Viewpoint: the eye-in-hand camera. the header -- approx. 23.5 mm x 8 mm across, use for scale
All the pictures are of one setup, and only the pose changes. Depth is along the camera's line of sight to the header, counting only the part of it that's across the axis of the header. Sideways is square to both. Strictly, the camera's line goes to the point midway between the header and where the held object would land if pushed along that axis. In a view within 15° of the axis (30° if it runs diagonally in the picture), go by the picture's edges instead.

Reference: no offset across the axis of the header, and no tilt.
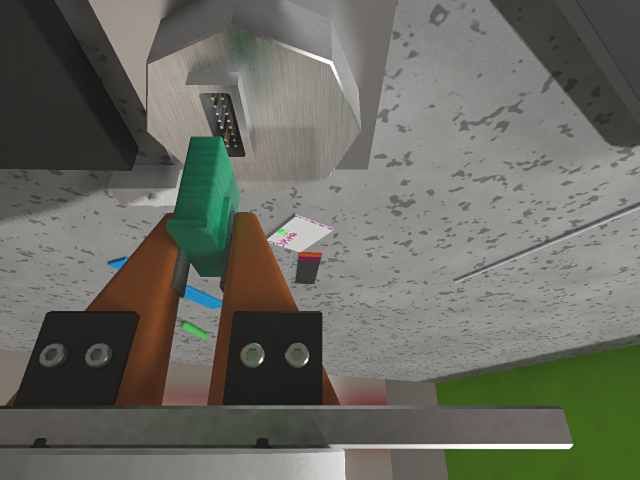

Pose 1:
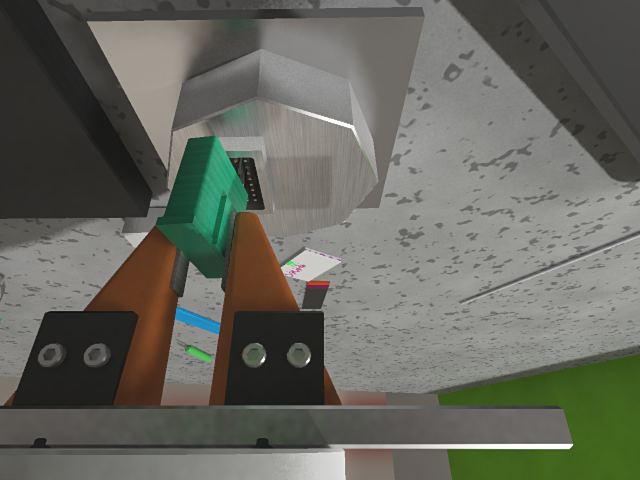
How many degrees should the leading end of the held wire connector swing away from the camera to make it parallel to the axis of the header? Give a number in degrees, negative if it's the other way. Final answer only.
-1
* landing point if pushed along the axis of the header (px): (221, 166)
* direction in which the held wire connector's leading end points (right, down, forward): [0.04, -0.85, 0.52]

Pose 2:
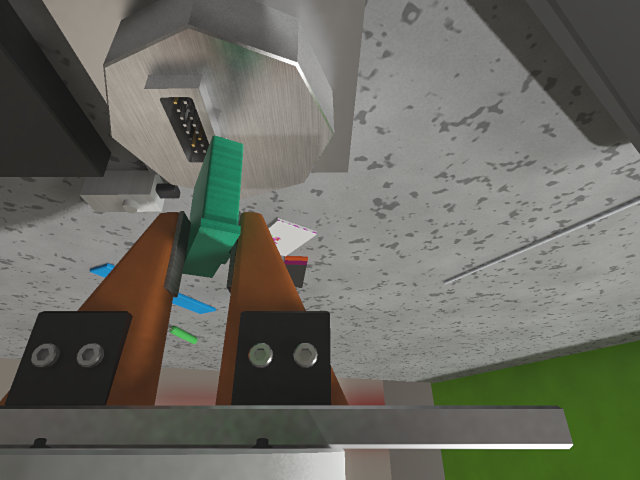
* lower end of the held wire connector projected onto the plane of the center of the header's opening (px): (221, 138)
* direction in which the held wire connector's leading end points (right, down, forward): [-0.04, -0.88, 0.48]

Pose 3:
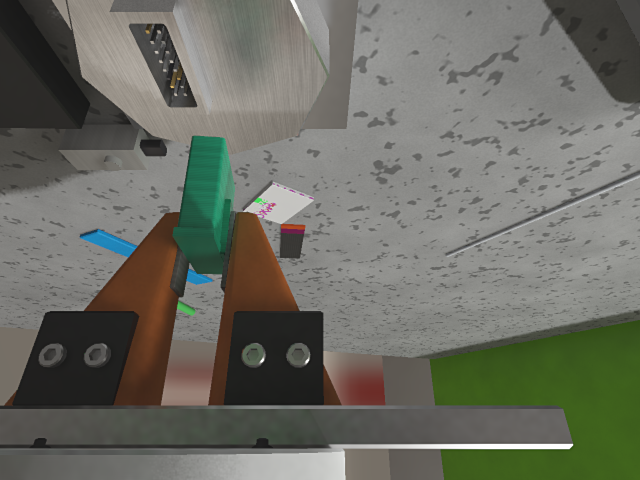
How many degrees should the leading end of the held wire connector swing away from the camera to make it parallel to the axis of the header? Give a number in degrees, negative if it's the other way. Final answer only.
2
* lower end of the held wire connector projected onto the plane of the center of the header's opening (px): (222, 116)
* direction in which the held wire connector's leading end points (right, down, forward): [0.00, -0.92, 0.39]

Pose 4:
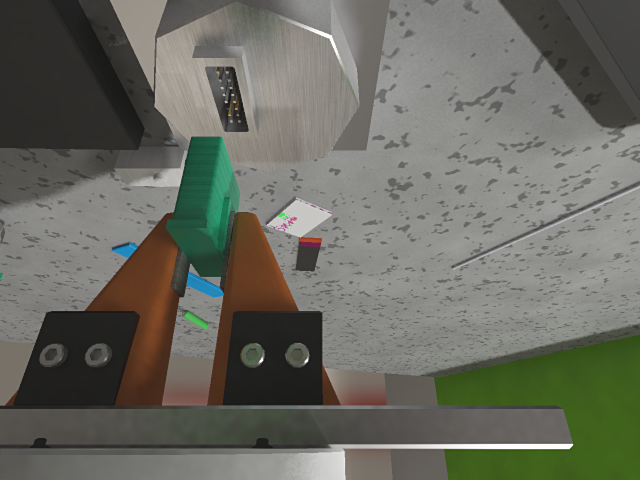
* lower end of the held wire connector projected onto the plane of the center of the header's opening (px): (229, 102)
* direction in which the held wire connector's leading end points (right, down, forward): [0.01, -0.88, 0.48]

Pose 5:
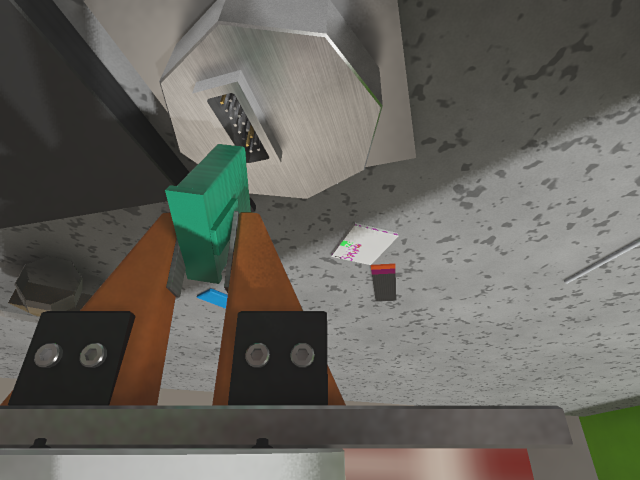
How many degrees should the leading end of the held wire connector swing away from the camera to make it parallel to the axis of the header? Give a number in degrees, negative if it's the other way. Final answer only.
-15
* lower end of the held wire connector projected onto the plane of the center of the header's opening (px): (243, 148)
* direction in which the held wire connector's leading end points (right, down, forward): [0.18, -0.60, 0.78]

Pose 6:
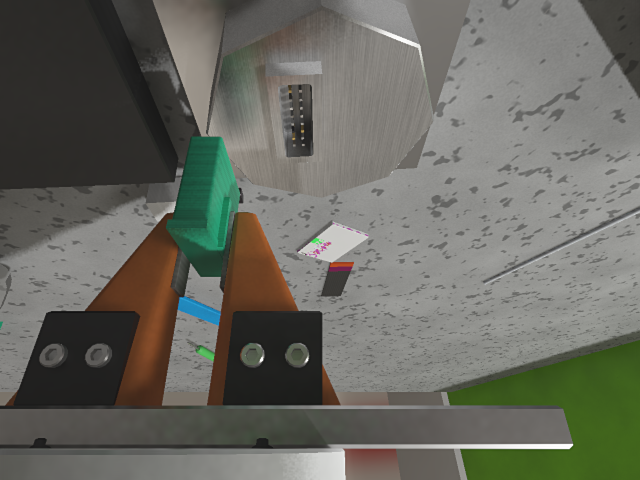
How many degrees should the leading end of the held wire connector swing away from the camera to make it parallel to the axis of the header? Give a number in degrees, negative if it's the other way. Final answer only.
3
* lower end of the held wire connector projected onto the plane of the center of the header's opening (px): (219, 145)
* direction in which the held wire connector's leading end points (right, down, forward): [0.00, -0.88, 0.48]

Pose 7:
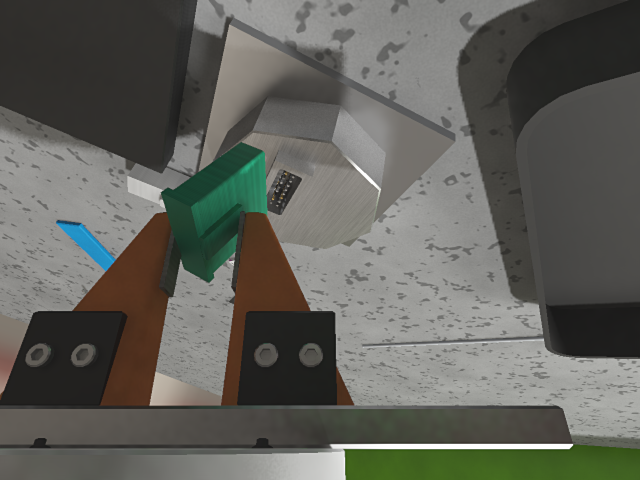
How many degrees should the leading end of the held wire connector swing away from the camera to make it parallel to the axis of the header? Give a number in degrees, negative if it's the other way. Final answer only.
-4
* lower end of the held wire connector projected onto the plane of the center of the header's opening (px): (272, 139)
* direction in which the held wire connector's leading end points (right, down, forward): [0.49, -0.61, 0.63]
